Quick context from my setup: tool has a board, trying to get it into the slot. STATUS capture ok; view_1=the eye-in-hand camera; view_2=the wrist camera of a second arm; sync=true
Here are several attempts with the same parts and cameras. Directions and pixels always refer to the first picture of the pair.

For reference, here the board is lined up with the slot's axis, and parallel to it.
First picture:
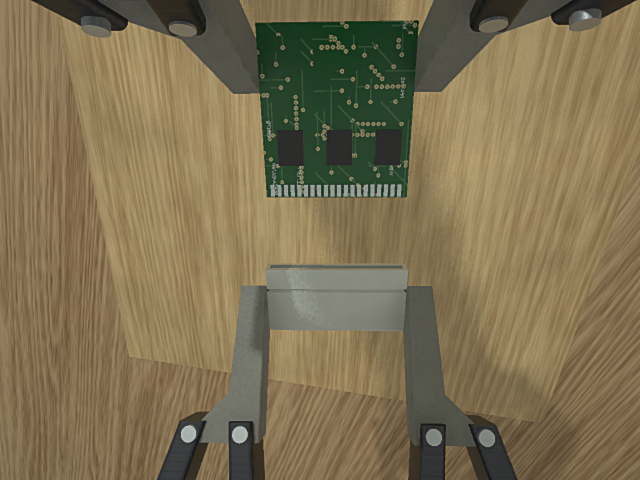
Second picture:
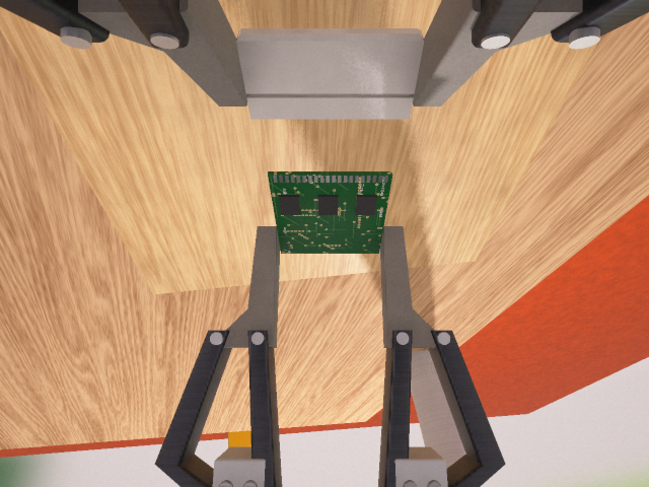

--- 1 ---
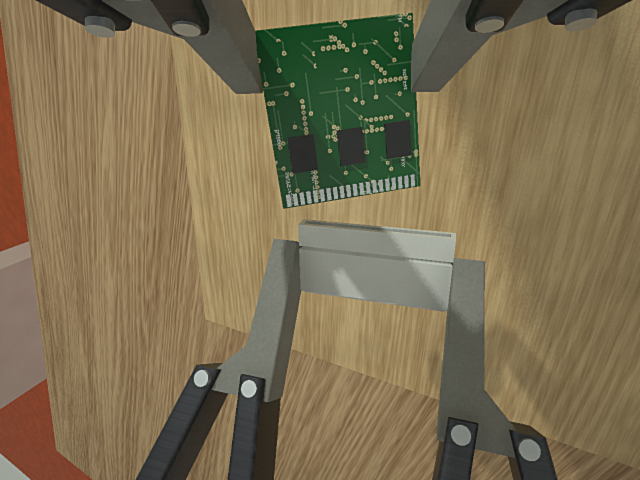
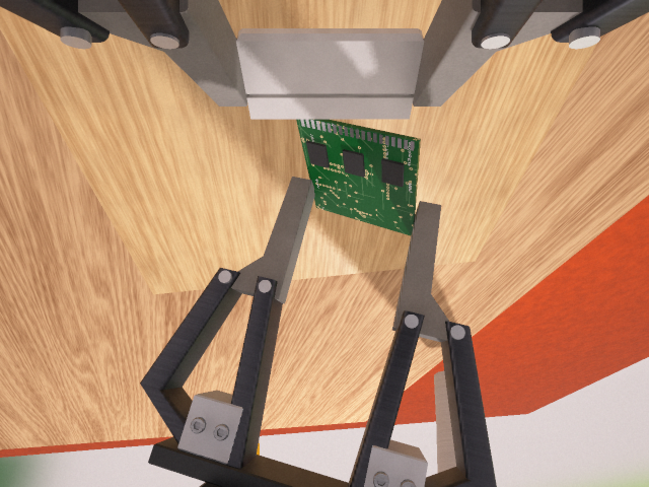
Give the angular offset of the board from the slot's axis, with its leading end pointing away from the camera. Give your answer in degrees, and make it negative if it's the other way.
-1
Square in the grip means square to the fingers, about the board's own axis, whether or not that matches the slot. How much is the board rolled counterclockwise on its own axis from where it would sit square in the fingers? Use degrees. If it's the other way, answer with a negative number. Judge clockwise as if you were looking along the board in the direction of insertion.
11
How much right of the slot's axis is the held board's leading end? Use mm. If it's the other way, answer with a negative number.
-6.7
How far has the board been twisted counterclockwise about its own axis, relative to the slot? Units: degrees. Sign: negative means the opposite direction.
26
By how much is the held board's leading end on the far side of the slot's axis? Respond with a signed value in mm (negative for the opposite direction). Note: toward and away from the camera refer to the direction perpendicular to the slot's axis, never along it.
5.8
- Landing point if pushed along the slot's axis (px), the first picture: [352, 221]

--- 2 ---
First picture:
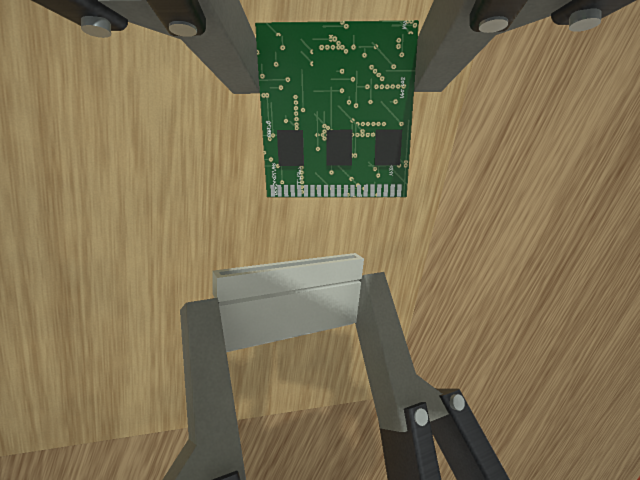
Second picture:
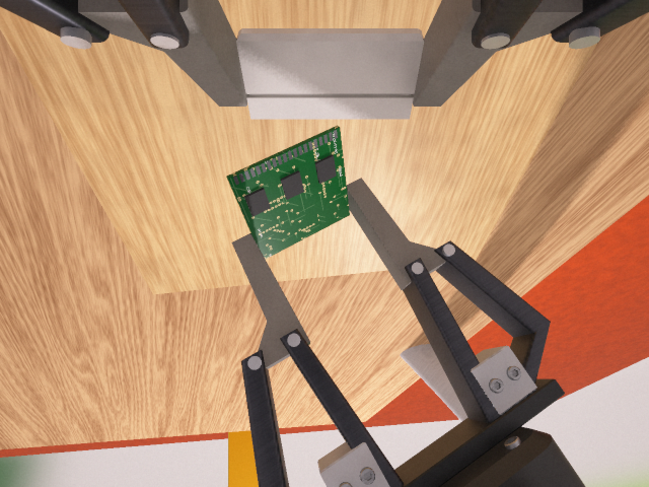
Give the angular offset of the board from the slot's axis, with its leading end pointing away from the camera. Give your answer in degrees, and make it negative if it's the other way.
4
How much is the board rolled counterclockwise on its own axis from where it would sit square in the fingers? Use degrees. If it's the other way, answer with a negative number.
0
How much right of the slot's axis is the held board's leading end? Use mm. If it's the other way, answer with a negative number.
11.0
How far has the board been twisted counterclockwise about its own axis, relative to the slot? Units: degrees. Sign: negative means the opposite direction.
-30
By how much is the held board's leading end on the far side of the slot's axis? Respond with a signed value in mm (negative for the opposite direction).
11.6
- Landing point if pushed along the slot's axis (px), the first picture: [331, 252]
